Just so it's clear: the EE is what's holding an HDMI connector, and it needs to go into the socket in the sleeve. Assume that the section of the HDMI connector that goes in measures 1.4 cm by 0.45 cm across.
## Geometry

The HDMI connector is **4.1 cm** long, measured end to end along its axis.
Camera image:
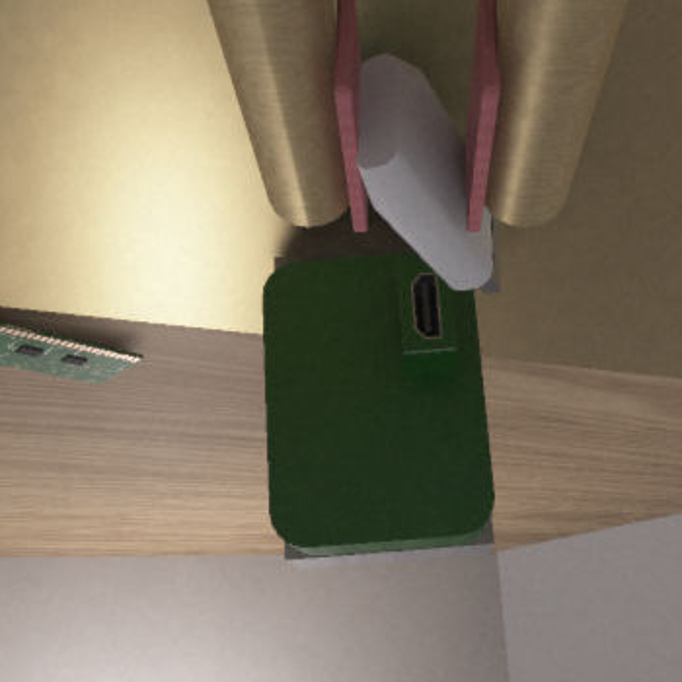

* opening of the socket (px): (426, 305)
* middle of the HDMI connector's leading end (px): (487, 255)
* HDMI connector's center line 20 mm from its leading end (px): (442, 197)
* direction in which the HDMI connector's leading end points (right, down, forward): [0.41, 0.16, 0.90]
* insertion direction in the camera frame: [0.03, 0.22, 0.98]
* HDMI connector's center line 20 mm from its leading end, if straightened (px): (496, 185)
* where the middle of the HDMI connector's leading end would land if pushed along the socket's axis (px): (476, 333)
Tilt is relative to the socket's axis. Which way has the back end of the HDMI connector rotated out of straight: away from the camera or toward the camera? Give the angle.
Toward the camera, 3.6°
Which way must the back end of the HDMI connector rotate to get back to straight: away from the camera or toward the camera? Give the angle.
Away from the camera, 3.6°
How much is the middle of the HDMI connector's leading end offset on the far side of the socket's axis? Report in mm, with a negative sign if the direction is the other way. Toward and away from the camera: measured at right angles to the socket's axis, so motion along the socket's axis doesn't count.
-5.9
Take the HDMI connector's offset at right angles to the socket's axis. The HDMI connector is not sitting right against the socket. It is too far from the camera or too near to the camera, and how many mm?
Too near to the camera, by 5.9 mm.
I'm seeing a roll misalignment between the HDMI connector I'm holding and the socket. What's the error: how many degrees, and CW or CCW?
3.7° CW
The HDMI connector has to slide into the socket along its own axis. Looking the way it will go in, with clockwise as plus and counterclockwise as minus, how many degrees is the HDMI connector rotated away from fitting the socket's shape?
+3.7°
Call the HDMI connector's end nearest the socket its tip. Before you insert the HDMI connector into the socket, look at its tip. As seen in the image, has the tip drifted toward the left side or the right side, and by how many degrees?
The right side, 22.3 degrees
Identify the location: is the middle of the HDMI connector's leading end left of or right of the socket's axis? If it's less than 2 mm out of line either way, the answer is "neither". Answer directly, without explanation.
right
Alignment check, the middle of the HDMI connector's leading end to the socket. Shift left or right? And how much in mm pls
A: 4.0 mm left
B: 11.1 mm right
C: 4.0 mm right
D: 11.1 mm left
D
